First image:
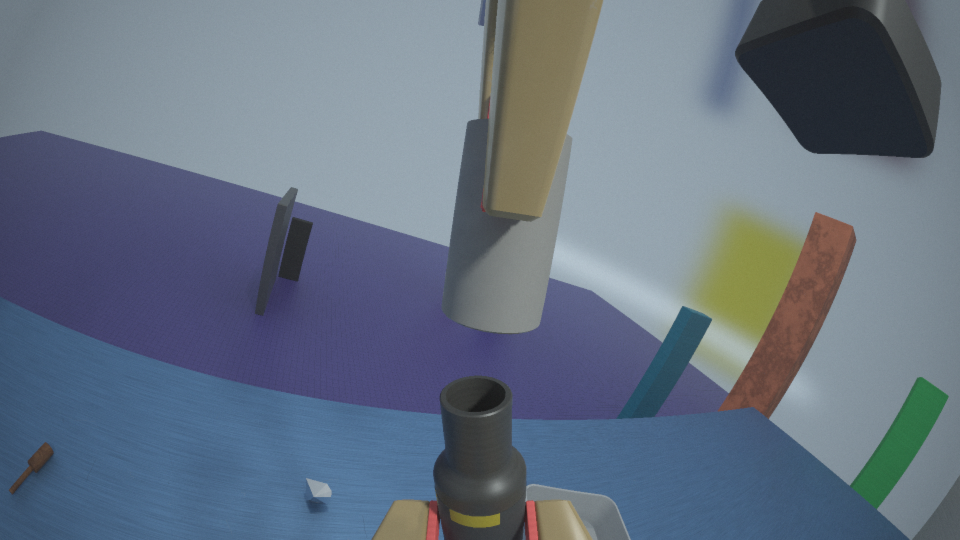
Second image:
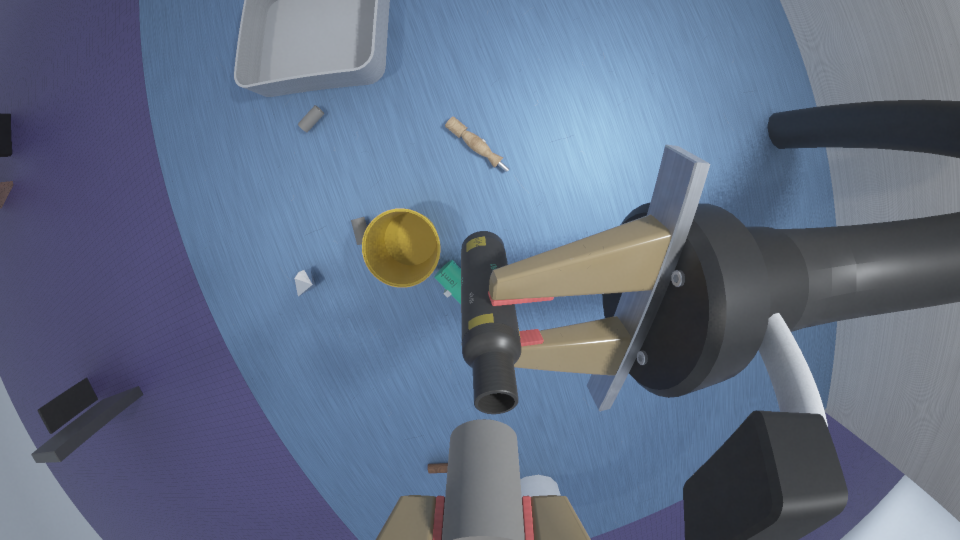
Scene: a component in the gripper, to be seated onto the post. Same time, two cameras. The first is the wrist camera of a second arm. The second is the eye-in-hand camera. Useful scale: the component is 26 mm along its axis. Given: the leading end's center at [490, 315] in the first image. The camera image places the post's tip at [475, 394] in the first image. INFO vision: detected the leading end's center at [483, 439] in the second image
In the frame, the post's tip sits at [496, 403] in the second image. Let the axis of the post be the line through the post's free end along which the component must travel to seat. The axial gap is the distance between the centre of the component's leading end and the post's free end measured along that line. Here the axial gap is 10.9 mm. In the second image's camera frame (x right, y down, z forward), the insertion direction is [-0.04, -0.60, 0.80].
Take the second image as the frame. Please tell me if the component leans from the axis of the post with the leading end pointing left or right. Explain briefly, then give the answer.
Leading end at [483, 439]
20 mm back along its center line: [483, 523]
If it were straight, that would be at [488, 529]
The difference has a component of 4.5 px left
At about 5.57 px/mm, that's 4.5 / 5.57 = 0.8 mm
Its tail end leans asin(0.8 / 20) = 2° that way, so its leading end points right
Answer: right
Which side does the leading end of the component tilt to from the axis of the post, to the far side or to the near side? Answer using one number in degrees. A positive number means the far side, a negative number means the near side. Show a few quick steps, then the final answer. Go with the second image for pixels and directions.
Leading end at [483, 439]
20 mm back along its center line: [483, 523]
If it were straight, that would be at [488, 529]
The difference has a component of 4.6 px to the near side
At about 1.23 px/mm, that's 4.6 / 1.23 = 3.7 mm
Its tail end leans asin(3.7 / 20) = 11° that way, so its leading end points to the far side
Answer: 11
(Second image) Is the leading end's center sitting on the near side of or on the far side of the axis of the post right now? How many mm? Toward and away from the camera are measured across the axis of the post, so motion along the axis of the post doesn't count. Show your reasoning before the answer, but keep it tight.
The second image: leading end at [483, 439], post at [496, 403]
The first image: leading end at [490, 315], post at [475, 394]
Let g be the gap along the axis, d the offset away from the second image's camera, and s the offset to the right in the second image
s ≈ -3.4 mm
In the second image it looks 7.6 mm out along the axis: 0.84 g + 0.54 d + 0.01 s = 7.6
In the first image it looks 2.6 mm across the axis (right is positive): -1.0 d + 0.07 s = 2.6
Solving: g = 10.9 mm, d = -2.8 mm
Answer: near side, 2.8 mm
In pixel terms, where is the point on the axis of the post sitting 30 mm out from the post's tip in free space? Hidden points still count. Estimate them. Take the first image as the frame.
[466, 178]
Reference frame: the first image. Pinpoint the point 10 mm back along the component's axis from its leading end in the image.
[502, 245]
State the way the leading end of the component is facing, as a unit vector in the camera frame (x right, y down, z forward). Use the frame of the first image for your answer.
[-0.15, 0.97, 0.22]
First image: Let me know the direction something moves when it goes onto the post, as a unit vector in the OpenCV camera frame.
[0.04, 0.96, 0.28]
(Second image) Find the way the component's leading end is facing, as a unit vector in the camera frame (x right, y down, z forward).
[0.01, -0.44, 0.90]
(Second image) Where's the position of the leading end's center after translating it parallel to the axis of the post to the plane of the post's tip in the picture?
[481, 397]
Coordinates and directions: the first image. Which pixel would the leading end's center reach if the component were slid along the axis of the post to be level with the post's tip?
[492, 379]
